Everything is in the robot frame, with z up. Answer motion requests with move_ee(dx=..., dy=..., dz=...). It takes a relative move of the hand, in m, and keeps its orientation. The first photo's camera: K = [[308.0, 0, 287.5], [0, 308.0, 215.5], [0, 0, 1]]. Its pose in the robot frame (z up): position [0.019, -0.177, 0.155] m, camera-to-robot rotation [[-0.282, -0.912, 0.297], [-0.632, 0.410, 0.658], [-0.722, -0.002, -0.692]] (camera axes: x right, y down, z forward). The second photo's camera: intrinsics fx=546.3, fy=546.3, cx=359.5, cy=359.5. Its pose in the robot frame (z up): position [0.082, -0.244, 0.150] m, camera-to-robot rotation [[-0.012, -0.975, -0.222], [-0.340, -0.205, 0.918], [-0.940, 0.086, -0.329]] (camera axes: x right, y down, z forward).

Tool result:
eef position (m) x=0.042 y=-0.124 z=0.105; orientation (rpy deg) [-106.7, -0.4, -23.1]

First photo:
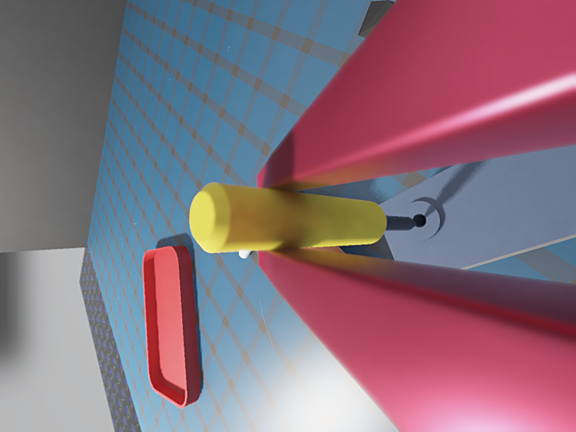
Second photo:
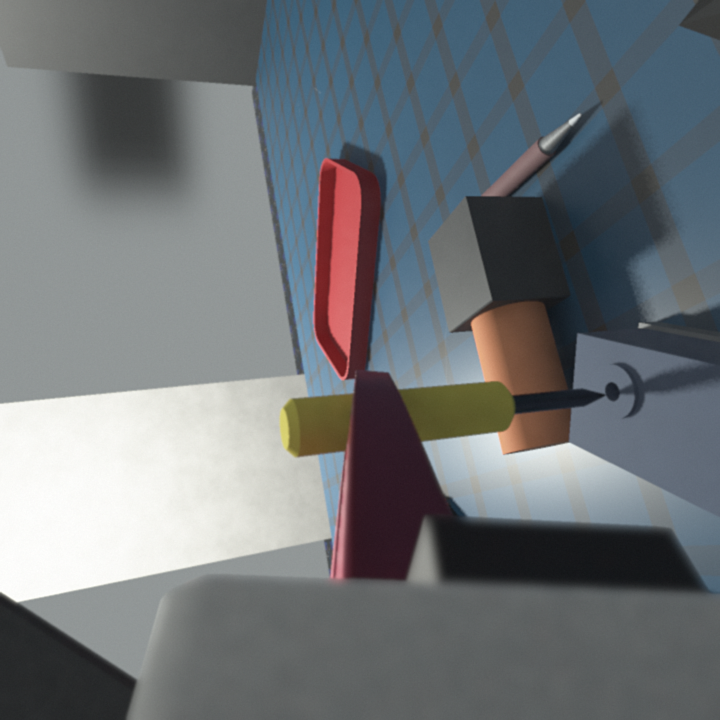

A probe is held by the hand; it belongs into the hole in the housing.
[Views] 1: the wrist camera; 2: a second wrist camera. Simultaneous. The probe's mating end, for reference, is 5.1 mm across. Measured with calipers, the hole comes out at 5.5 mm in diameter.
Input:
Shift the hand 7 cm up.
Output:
move_ee(dx=0.000, dy=0.000, dz=0.070)
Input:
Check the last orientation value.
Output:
[-106.7, -0.4, -23.1]
